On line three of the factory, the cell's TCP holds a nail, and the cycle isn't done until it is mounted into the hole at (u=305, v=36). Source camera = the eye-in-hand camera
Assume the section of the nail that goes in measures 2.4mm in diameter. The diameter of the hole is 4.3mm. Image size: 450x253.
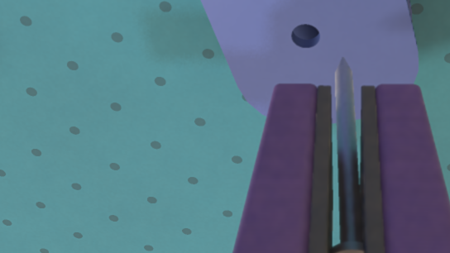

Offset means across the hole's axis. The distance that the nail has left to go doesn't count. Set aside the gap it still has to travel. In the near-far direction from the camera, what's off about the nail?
It's too near the camera.
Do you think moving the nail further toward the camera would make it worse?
Yes
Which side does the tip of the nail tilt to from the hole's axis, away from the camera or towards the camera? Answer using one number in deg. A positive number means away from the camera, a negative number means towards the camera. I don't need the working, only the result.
-1
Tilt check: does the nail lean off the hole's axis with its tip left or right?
left
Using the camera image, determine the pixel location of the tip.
(343, 57)
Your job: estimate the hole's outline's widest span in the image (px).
29
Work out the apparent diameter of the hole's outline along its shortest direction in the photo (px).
24
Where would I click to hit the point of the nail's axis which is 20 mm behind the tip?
(347, 160)
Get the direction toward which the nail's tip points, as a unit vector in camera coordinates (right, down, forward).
[0.07, -0.60, 0.80]
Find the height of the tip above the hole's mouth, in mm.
6
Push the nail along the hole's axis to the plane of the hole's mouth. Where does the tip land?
(343, 34)
